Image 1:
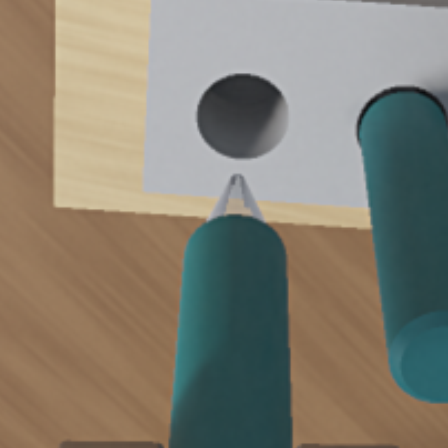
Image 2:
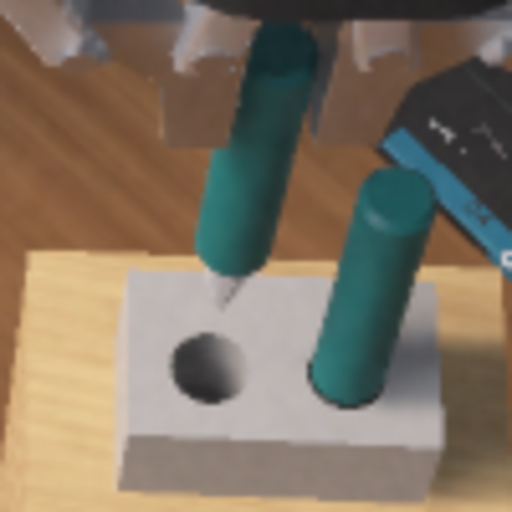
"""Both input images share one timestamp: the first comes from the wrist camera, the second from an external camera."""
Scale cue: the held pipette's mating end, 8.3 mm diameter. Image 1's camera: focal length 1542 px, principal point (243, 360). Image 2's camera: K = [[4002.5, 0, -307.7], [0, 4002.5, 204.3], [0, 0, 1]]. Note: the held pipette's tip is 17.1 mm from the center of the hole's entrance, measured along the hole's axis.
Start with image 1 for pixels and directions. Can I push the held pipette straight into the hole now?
Yes. It's lined up and straight, so slide it straight in.
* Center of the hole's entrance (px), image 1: (242, 117)
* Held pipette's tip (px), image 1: (237, 181)
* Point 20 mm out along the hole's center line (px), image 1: (241, 198)
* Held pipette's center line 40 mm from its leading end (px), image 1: (232, 400)
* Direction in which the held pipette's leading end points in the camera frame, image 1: [0.01, -0.55, 0.83]
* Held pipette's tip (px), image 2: (219, 305)
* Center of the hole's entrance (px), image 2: (209, 368)
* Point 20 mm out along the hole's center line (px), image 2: (225, 298)
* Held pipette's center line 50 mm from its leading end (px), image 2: (263, 109)
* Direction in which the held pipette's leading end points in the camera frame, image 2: [0.01, 0.49, 0.87]
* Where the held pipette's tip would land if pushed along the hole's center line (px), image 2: (206, 364)
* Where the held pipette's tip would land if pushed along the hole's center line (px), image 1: (238, 112)
